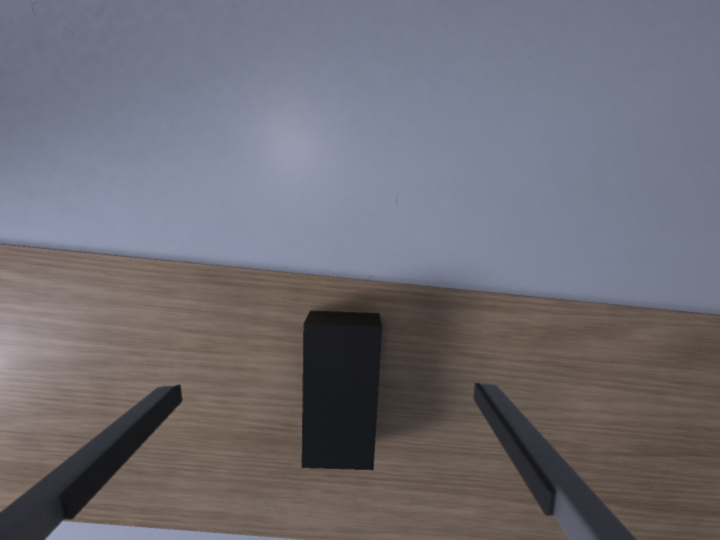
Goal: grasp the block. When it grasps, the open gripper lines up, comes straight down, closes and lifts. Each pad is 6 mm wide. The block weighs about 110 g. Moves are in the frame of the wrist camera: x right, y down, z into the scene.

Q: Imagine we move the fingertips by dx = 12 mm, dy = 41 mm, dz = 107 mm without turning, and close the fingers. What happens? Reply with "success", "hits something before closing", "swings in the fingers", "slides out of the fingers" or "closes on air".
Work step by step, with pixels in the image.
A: Open fingertips: [289, 390] and [432, 389]
Their height above the table: 12 mm
Way in: clear.
The fingers overlap it by 14 mm from their tips.
Width at the pads: 47 mm
Once gripped, the pads press on it head-on.
Weight: about 110 g
Center of mass: [341, 389], 2 mm horizontally from the middle of where it's gripped
The pads can hold that.
Answer: success

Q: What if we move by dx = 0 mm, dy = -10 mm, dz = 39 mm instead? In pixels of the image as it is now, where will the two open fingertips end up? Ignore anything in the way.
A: [231, 337] and [442, 336]

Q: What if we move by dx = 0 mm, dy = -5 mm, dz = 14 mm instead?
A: [203, 363] and [460, 362]

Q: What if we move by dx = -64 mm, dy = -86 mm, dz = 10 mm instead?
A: [24, 145] and [289, 145]

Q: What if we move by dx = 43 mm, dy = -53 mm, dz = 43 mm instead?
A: [325, 243] and [530, 243]
